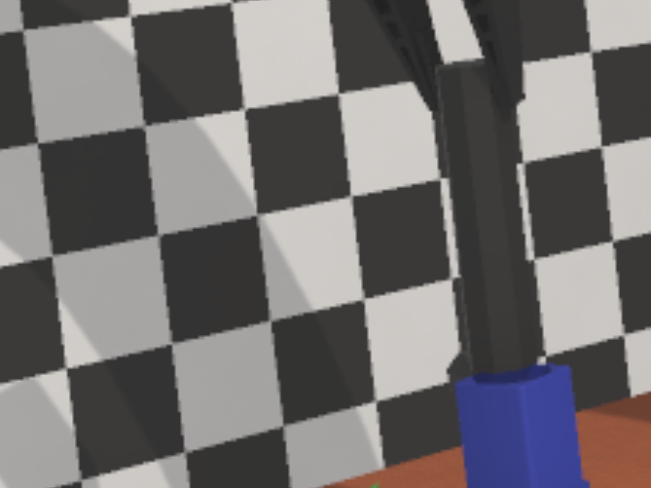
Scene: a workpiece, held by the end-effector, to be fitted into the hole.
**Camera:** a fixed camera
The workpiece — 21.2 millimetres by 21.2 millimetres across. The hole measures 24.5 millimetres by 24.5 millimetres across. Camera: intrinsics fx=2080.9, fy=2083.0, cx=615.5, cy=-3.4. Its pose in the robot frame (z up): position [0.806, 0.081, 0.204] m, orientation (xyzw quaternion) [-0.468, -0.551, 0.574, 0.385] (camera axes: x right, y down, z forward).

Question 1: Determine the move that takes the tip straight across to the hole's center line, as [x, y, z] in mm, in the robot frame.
[5.9, 4.4, 0.0]
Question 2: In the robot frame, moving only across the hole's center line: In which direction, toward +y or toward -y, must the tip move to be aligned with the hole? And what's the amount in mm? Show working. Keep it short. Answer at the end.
Move to the right ≈ 2.2 mm, along [-0.34, 0.94, 0.00]
Move further from the camera ≈ -7.1 mm, along [-0.94, -0.34, 0.00]
y: 2.2 × 0.94 + -7.1 × -0.34 = 4.5 mm
Final answer: +y, 4.5 mm
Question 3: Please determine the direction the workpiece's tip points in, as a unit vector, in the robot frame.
[-0.03, -0.01, -1.00]
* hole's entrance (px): [512, 374]
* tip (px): [504, 363]
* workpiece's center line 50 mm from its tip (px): [486, 208]
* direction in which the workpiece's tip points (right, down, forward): [0.11, 0.99, 0.07]
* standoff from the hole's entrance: 2.1 mm
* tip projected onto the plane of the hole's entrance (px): [505, 370]
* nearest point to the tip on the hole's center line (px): [511, 367]
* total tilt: 2°
